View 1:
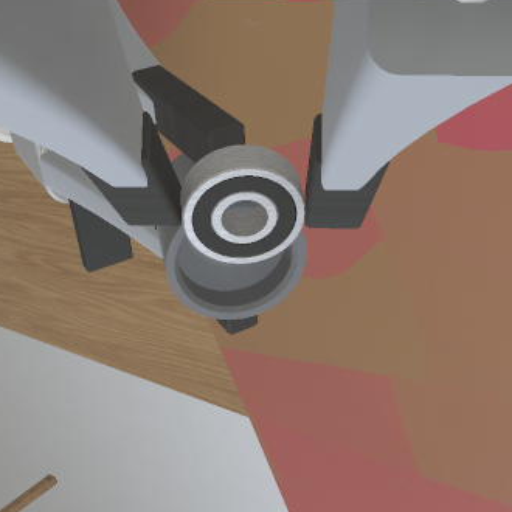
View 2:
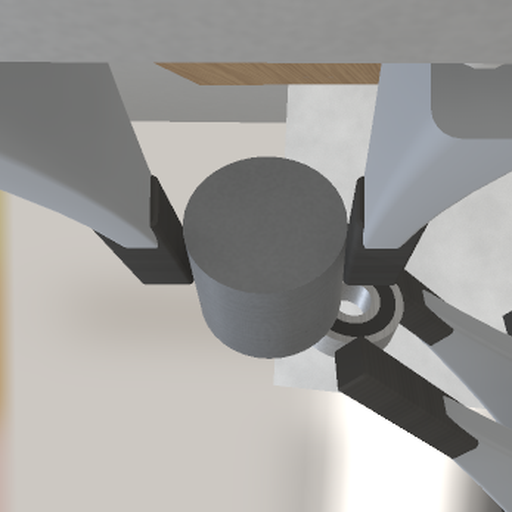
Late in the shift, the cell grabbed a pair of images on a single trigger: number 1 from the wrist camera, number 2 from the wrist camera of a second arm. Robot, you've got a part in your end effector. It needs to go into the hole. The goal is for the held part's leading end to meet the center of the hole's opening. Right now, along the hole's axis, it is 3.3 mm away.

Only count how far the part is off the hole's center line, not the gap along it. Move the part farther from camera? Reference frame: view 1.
Yes

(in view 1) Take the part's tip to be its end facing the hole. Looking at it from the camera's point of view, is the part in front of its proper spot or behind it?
front

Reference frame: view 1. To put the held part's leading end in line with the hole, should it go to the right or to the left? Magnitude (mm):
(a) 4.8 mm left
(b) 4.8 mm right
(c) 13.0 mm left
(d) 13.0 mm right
a

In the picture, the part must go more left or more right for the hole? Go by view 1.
More left

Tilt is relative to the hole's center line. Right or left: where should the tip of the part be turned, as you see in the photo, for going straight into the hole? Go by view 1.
left

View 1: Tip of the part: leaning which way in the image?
Right

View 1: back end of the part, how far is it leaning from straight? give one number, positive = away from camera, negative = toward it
+7.6°

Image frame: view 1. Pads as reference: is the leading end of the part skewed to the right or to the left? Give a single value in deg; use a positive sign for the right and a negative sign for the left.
-8.1
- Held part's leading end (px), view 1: (241, 195)
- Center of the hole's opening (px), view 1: (237, 261)
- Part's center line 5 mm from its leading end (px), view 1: (243, 213)
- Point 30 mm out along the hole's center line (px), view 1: (271, 361)
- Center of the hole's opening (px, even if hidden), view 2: (270, 295)
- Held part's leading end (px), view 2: (351, 298)
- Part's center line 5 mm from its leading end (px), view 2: (346, 312)
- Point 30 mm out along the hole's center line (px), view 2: (275, 361)
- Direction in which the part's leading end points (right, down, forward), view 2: [0.16, -0.49, -0.86]
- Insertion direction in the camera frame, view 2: [0.00, -0.40, -0.92]
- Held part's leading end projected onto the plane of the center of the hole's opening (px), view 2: (352, 290)
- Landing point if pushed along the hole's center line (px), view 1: (237, 186)
